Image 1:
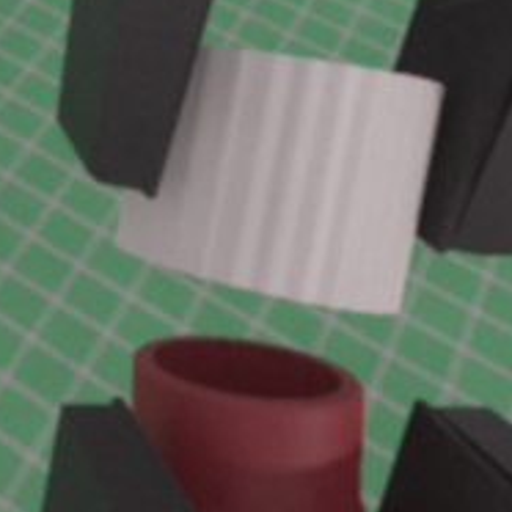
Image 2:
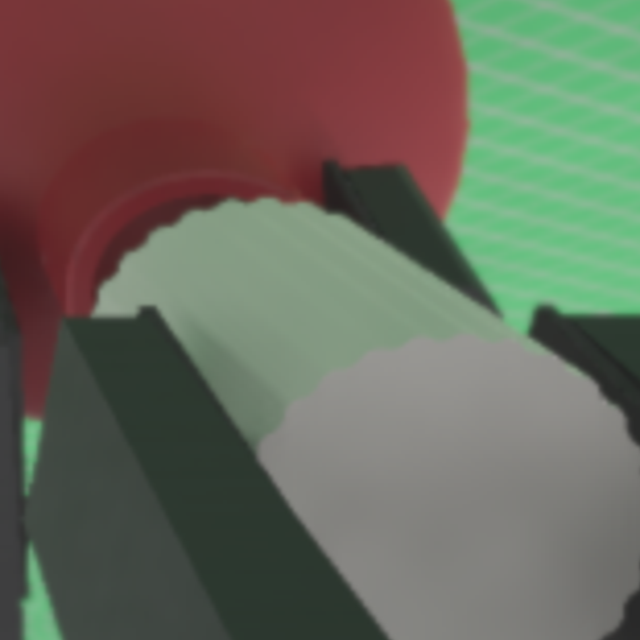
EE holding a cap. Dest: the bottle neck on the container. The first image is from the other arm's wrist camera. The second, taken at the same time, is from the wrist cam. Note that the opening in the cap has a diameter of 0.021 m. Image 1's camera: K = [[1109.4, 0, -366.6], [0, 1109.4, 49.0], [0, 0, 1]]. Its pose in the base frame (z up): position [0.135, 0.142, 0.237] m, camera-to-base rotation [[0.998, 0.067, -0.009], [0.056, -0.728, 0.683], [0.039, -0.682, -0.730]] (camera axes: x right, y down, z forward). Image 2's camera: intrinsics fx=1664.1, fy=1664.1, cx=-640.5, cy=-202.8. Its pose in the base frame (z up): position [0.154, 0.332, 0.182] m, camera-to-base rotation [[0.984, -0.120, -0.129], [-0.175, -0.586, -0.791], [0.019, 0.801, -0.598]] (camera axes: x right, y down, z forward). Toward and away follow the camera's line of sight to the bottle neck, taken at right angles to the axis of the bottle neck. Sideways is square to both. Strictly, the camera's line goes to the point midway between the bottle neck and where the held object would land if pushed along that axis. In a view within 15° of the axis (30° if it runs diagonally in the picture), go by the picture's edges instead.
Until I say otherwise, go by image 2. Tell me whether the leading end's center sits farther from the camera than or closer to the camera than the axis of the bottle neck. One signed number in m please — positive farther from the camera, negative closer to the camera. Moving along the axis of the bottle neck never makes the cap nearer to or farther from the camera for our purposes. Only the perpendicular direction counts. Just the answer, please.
0.000
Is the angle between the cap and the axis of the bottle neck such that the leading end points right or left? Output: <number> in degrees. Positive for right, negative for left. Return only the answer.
-11
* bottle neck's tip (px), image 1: (243, 367)
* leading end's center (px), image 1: (248, 274)
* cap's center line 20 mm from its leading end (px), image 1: (287, 74)
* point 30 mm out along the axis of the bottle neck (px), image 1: (253, 66)
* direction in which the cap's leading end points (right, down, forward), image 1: [-0.18, 0.98, 0.03]
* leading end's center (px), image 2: (250, 364)
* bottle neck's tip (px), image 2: (207, 295)
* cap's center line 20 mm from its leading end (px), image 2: (429, 523)
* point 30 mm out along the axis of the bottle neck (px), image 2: (365, 545)
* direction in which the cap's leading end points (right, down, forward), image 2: [0.00, -0.13, 0.99]
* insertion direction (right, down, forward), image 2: [0.18, -0.20, 0.96]
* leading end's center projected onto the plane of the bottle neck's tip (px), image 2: (208, 298)
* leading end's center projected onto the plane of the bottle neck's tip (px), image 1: (245, 368)
